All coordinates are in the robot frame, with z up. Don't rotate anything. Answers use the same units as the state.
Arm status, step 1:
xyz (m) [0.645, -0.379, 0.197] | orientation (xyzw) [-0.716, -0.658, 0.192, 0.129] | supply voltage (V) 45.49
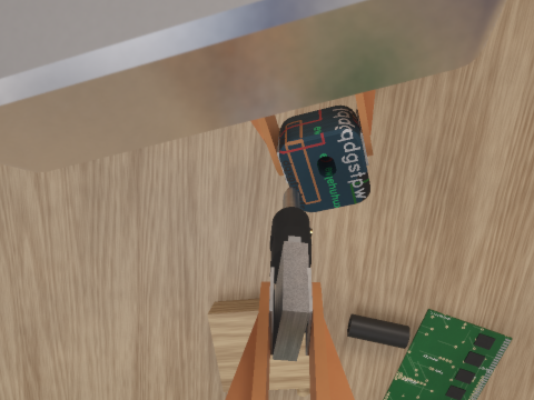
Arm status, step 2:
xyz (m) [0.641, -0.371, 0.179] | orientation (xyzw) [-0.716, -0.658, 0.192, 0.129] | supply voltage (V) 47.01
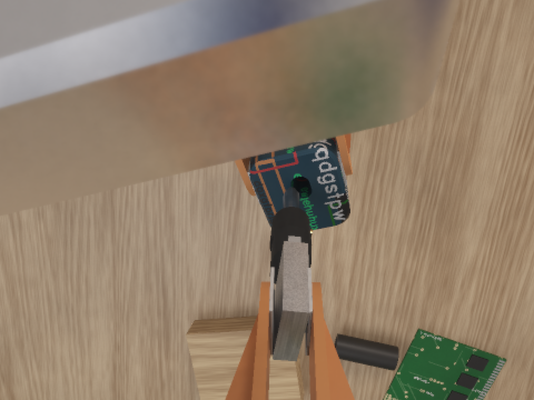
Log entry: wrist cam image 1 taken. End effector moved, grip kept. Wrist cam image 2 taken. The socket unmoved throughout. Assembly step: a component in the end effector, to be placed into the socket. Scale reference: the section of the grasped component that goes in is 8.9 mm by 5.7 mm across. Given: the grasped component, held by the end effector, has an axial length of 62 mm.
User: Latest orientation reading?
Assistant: [-0.716, -0.658, 0.192, 0.129]
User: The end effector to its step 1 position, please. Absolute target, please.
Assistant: [0.645, -0.379, 0.197]
